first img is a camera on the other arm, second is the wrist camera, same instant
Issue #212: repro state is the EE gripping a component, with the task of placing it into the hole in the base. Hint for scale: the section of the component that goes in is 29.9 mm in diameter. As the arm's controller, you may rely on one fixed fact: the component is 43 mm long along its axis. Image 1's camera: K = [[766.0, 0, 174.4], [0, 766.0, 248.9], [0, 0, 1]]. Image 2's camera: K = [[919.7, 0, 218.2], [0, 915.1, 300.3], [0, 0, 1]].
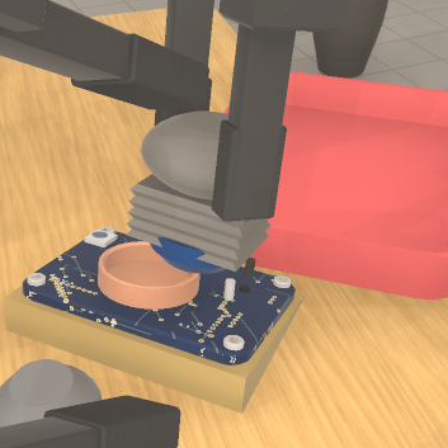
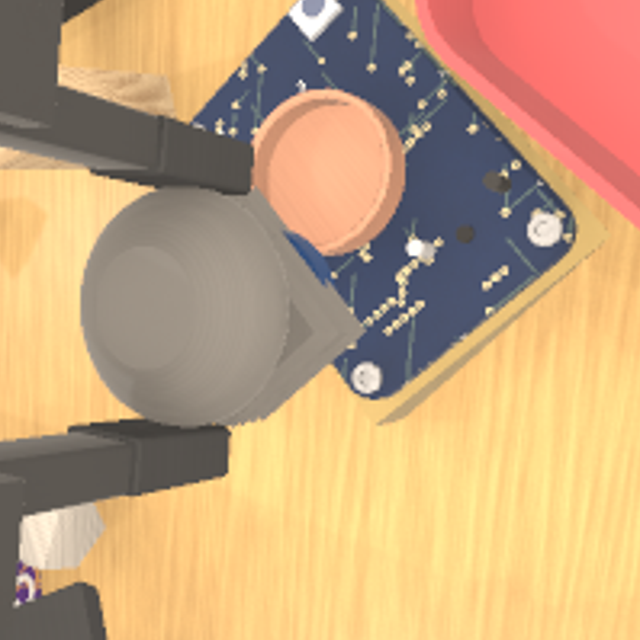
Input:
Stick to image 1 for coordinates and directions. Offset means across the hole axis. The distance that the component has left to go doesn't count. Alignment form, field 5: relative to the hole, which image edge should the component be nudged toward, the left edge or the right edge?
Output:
Left edge

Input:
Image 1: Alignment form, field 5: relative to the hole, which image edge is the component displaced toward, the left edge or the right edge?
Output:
Right edge

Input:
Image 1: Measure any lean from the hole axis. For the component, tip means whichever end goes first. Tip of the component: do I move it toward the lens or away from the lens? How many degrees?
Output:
Toward the lens, 2°

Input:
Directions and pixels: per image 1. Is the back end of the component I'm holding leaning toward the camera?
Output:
Yes.

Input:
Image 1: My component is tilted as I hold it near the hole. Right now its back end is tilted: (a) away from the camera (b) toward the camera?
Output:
b

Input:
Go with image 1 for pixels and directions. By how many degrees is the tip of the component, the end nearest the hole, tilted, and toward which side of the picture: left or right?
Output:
2° to the left

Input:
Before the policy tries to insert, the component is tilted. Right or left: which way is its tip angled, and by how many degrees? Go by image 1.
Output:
Left, 2 degrees

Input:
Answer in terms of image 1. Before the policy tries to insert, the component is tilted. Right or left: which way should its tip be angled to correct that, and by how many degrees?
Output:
Right, 2 degrees

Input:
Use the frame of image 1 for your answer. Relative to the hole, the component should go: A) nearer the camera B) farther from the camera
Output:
B

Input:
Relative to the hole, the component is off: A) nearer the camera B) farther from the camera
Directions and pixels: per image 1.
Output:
A
